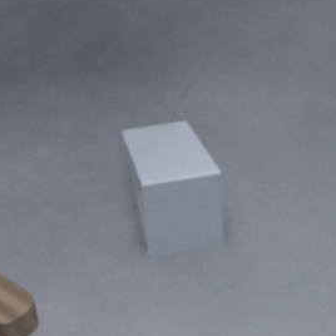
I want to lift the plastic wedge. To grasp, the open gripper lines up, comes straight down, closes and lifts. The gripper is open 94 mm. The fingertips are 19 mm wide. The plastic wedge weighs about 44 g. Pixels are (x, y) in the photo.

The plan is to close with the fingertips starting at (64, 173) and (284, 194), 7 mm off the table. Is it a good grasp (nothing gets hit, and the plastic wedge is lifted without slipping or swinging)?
Yes.
